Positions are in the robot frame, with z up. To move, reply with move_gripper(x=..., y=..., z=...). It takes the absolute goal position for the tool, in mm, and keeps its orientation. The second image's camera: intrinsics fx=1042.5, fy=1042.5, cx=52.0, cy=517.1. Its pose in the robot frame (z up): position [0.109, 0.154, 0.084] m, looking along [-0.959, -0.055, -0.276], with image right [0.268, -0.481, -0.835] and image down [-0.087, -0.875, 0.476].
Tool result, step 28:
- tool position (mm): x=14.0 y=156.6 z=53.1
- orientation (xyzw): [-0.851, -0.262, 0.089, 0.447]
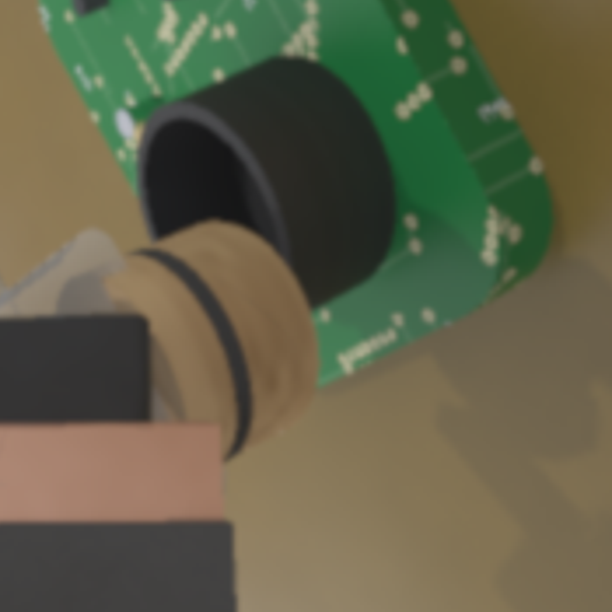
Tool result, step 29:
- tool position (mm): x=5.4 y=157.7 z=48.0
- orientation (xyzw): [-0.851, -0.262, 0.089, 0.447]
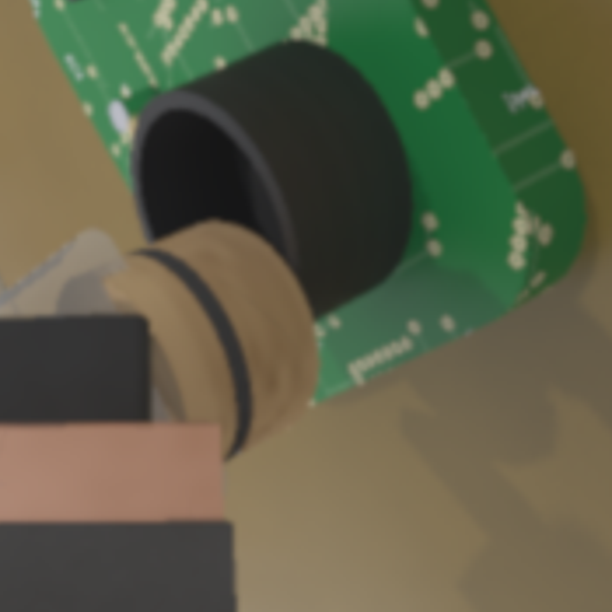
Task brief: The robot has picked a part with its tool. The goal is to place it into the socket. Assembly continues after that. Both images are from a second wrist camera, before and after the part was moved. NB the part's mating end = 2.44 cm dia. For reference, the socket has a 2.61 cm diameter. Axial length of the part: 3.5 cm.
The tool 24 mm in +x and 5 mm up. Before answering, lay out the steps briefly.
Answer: Now at x=5.4 y=157.7 z=48.0
Move by x=24.0 y=0.0 z=5.0
x: 5.4 + 24.0 = 29.4
y: 157.7 + 0.0 = 157.7
z: 48.0 + 5.0 = 53.0
=> move_gripper(x=29.4, y=157.7, z=53.0)
